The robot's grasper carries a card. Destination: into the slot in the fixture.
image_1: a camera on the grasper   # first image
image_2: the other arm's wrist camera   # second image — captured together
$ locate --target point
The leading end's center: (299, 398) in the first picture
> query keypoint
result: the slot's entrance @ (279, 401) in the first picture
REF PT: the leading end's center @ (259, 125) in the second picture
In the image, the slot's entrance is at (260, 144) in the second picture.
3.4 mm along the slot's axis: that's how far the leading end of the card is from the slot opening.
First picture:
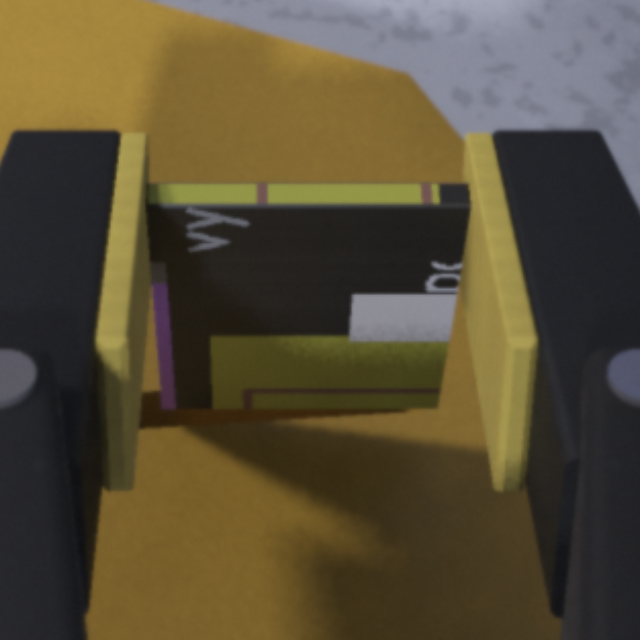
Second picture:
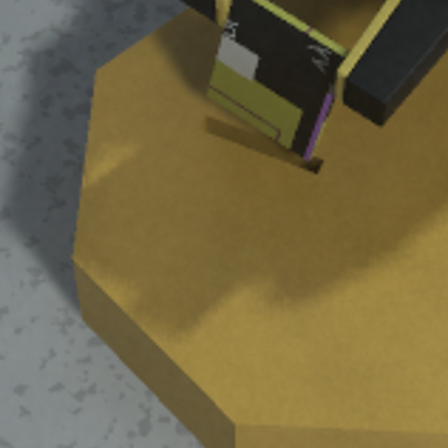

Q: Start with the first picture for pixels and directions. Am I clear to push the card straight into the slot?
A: No. Swing the card's top 7° right and 7° away from the camera, pivoting on its leading end. Twist it 9° counterclockwise, as seen from its top. Shift the card 1.7 mm left and 1.2 mm away from the camera. Then guide it straight in.
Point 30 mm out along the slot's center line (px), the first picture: (339, 194)
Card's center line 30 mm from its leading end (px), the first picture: (307, 208)
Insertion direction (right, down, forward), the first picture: [-0.15, 0.73, 0.67]
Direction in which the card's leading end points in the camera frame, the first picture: [0.00, 0.68, 0.73]
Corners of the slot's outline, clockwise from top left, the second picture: (205, 115), (324, 160), (317, 174), (197, 128)
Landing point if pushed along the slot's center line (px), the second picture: (259, 135)
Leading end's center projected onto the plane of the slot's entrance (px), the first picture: (293, 419)
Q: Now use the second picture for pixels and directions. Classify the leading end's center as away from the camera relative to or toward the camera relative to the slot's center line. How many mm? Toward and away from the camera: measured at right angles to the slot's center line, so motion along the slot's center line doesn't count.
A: Away, 2.0 mm
